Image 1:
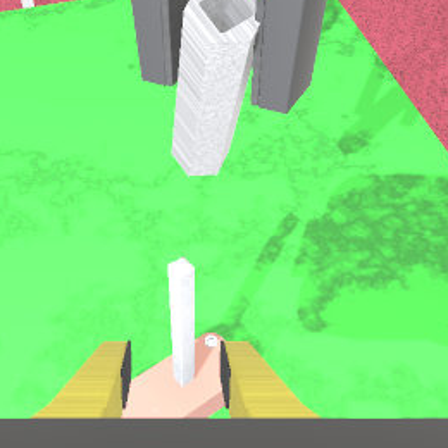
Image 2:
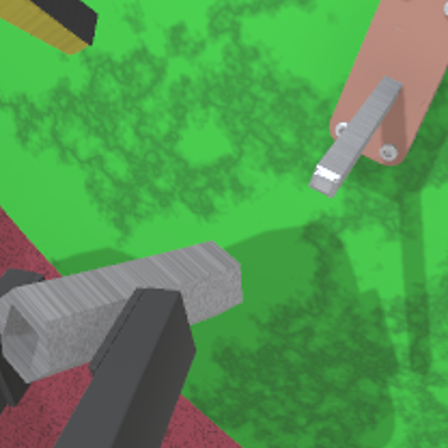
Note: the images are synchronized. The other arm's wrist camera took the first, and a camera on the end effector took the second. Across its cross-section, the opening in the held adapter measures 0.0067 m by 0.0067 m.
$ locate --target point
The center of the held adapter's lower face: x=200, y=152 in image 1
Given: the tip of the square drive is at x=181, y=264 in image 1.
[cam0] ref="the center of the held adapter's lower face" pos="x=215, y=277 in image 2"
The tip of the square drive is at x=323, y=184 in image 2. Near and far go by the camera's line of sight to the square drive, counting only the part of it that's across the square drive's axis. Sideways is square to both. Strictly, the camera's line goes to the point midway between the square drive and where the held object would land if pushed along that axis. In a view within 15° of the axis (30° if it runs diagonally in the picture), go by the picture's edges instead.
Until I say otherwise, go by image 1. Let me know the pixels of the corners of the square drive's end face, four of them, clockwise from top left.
x=169, y=263, x=182, y=255, x=192, y=265, x=179, y=273
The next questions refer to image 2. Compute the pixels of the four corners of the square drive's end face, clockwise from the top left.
x=316, y=170, x=337, y=180, x=329, y=198, x=309, y=188
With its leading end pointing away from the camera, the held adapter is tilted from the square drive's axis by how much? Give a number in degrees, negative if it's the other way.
5
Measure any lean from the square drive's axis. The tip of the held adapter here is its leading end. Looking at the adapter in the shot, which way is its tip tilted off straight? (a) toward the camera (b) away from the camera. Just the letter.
b
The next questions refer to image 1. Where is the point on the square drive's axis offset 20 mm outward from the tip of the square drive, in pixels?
x=180, y=217
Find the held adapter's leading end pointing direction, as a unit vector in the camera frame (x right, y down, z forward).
[-0.05, 0.16, 0.99]
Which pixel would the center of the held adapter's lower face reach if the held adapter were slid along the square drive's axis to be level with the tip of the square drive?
x=198, y=275
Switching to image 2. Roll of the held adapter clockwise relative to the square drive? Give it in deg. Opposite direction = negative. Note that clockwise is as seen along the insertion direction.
1
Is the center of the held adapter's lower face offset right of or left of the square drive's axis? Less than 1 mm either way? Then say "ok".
Left
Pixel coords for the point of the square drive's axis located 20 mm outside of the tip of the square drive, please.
x=295, y=224
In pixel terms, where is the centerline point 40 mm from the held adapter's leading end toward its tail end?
x=43, y=329
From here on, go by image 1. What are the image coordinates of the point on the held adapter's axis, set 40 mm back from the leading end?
x=222, y=28
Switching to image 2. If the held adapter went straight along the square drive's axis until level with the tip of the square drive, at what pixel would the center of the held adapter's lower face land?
x=294, y=176
